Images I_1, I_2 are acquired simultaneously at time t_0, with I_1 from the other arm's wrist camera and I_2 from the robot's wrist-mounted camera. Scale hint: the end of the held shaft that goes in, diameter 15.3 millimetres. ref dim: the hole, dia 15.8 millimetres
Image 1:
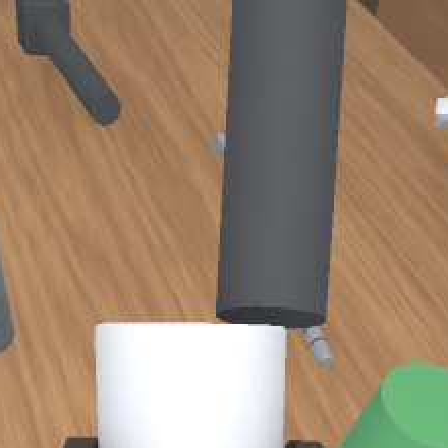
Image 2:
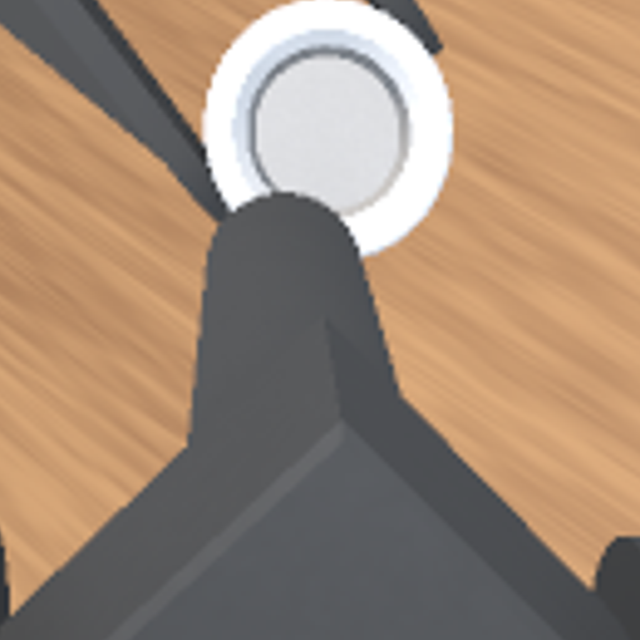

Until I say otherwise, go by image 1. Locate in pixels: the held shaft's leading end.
[270, 318]
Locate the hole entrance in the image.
[191, 325]
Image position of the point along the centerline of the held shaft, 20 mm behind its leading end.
[279, 169]
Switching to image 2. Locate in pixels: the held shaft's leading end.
[284, 272]
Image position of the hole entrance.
[329, 133]
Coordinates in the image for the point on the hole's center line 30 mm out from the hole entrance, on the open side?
[333, 132]
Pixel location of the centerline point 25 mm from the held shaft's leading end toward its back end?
[290, 342]
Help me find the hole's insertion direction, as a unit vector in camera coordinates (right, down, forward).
[-0.06, -0.33, 0.94]
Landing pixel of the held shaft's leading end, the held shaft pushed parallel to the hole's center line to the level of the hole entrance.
[284, 271]
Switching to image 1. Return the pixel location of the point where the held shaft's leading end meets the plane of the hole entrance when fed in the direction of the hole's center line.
[270, 328]
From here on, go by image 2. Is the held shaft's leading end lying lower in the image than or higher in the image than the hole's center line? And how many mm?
12.8 mm lower
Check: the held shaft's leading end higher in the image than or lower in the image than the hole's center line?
lower
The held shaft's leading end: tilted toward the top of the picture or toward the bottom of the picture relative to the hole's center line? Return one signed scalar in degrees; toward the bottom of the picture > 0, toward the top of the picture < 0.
-8
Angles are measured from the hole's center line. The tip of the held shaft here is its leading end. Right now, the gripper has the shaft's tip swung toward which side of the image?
Left
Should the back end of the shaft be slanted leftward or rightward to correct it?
It should be slanted leftward.
